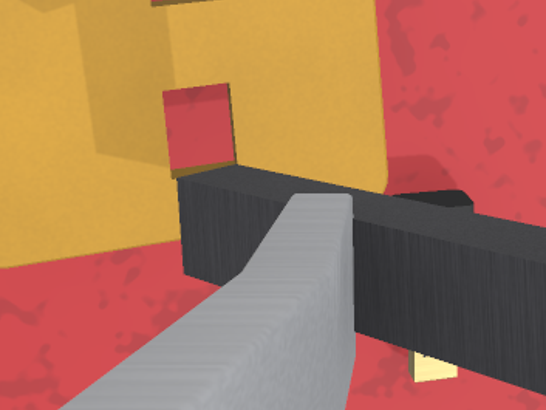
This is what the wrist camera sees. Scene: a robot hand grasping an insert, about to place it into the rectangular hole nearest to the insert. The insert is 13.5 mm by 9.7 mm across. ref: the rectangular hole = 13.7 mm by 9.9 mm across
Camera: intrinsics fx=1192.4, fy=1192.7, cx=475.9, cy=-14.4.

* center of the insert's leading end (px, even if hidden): (207,217)
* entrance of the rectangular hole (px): (200,130)
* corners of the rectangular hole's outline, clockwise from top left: (162,91), (229,82), (237,169), (171,179)
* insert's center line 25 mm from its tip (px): (318,247)
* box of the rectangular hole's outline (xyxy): [162, 82, 237, 179]
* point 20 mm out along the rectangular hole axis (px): (212,168)
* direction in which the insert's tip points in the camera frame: [-0.71, -0.01, 0.70]
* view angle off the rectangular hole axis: 15 deg
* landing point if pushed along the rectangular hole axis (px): (199,187)
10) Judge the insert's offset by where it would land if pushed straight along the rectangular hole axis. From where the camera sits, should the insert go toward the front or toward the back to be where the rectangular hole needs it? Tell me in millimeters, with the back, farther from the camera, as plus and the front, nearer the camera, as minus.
-8.4 mm
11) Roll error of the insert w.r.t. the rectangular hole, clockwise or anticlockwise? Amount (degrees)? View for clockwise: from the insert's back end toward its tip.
3 deg clockwise
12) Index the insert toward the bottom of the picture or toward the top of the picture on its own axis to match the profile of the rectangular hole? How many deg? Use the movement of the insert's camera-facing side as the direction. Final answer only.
3 deg down
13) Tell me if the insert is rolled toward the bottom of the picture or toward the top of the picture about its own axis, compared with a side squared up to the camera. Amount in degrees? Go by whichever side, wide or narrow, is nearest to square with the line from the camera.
25 deg down
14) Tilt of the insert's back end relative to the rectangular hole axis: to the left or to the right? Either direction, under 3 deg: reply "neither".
right
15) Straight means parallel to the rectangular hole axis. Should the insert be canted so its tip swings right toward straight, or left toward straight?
Right
